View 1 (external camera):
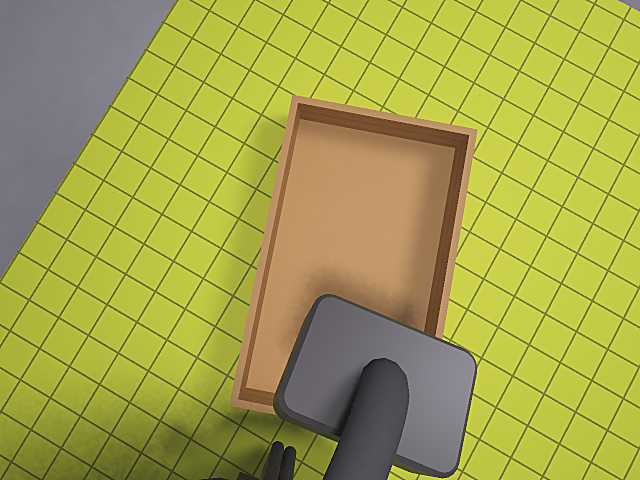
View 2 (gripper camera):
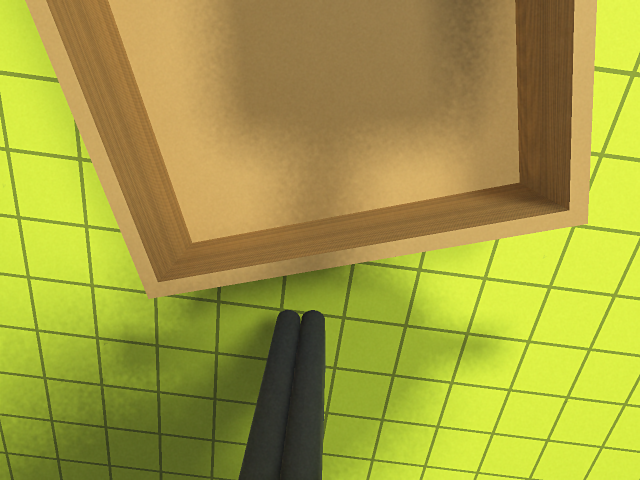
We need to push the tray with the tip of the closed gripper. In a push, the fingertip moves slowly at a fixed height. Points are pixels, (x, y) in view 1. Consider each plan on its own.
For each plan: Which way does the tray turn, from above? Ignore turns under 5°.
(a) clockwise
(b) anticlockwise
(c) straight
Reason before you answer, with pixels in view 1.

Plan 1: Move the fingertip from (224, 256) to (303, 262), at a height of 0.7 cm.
Center of mass: (353, 264)
Looking along the push, its line passes 0.1 cm right of the center of mass.
That leaves almost no lever to turn it.
Answer: c

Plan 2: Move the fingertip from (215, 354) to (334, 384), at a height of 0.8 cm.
Center of mass: (353, 264)
Looking along the push, its line passes 6.9 cm right of the center of mass.
Pushing on the right turns it counterclockwise.
Answer: b

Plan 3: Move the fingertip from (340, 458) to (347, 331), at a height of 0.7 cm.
Center of mass: (353, 264)
Looking along the push, its line passes 0.1 cm left of the center of mass.
That leaves almost no lever to turn it.
Answer: c

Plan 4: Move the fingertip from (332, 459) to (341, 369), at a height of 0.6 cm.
Center of mass: (353, 264)
The line of the push goes through the center of mass.
That leaves almost no lever to turn it.
Answer: c

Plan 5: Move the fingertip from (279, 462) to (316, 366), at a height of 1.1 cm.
Center of mass: (353, 264)
Looking along the push, its line passes 0.1 cm right of the center of mass.
That leaves almost no lever to turn it.
Answer: c
